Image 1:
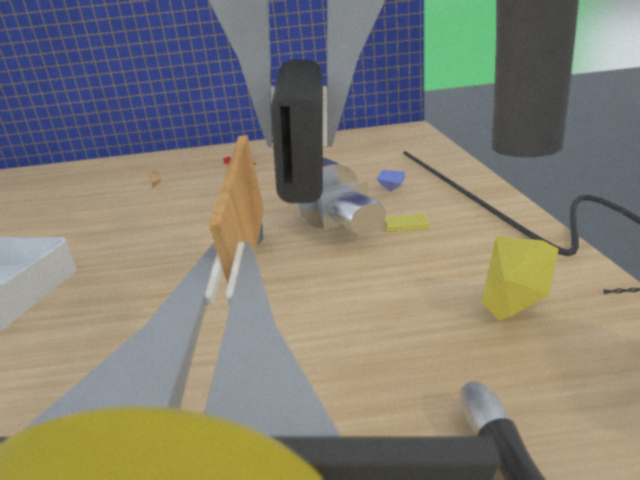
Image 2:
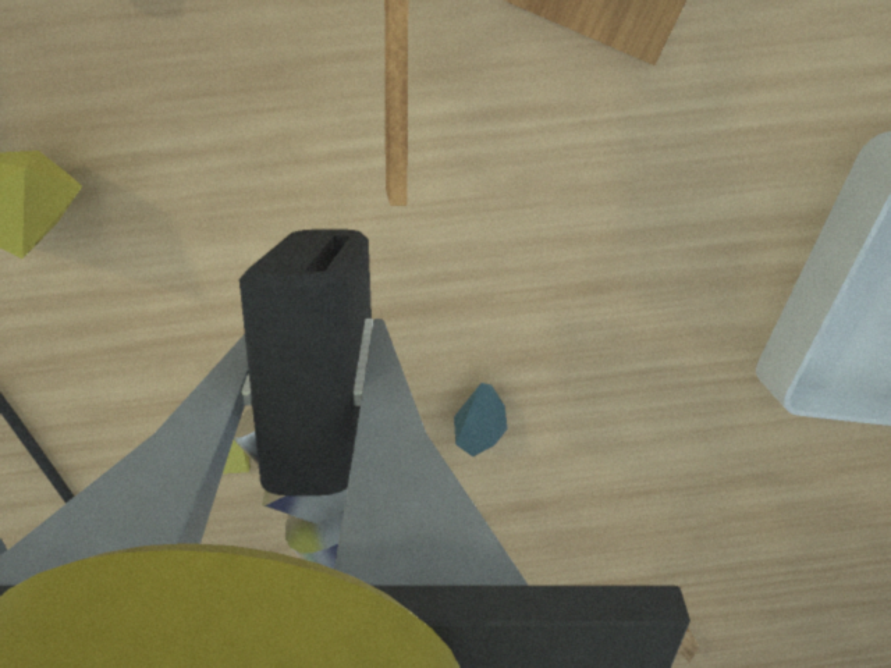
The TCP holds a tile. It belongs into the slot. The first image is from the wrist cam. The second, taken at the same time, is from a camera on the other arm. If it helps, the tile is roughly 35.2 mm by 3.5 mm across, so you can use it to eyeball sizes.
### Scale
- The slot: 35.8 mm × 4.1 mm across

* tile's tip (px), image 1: (252, 174)
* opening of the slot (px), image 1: (286, 146)
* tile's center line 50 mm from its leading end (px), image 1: (232, 252)
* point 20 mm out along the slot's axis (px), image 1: (283, 169)
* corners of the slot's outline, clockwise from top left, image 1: (279, 105), (289, 105), (293, 183), (284, 183)
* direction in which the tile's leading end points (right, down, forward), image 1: [0.02, -0.62, 0.78]
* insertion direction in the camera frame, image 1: [0.00, -0.60, 0.80]
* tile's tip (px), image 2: (395, 197)
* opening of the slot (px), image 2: (329, 251)
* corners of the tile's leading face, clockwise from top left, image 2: (385, 190), (399, 190), (407, 206), (389, 205)
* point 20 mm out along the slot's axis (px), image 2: (324, 157)
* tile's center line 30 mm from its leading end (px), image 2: (395, 52)
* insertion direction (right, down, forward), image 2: [0.00, 0.94, 0.33]
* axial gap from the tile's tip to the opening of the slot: 10.8 mm
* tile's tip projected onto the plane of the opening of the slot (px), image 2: (396, 244)
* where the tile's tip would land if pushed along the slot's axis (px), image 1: (255, 162)

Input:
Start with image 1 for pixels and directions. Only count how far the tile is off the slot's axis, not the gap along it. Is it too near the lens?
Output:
No

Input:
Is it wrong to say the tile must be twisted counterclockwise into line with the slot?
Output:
Yes

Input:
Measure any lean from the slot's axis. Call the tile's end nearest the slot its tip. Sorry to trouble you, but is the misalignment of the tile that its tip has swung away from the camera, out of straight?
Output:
No

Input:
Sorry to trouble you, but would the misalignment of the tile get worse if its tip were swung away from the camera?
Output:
No

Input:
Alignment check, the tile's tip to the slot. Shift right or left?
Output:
right

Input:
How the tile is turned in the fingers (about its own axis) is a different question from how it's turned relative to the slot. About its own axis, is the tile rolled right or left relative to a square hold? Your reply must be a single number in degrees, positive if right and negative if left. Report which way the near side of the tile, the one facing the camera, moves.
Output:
-6
